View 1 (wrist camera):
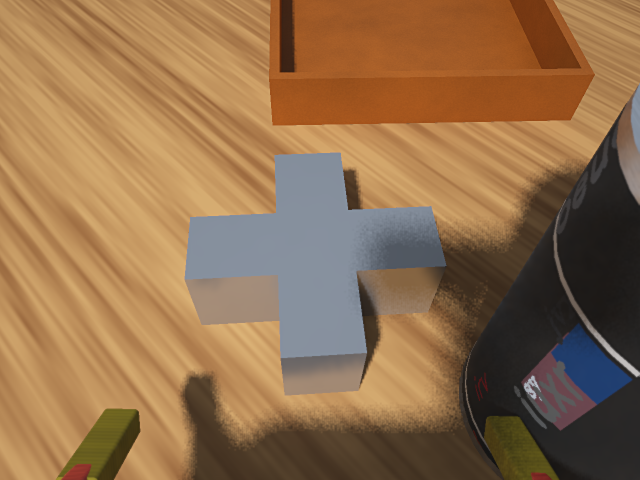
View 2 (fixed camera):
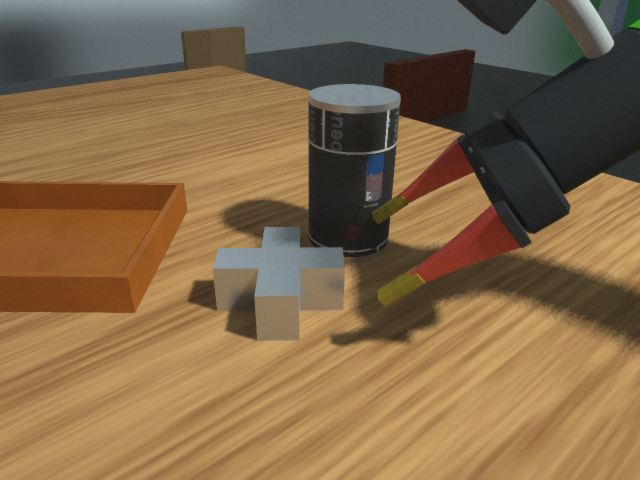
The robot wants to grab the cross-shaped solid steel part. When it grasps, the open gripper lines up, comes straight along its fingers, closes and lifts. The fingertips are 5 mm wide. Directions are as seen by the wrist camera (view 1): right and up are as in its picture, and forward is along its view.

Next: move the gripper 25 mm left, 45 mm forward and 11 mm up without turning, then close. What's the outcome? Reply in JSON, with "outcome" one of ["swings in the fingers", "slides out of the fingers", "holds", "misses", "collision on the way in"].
{"outcome": "swings in the fingers"}

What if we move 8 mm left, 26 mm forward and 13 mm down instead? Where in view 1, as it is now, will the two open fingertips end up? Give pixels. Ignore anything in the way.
(142, 434) and (432, 440)
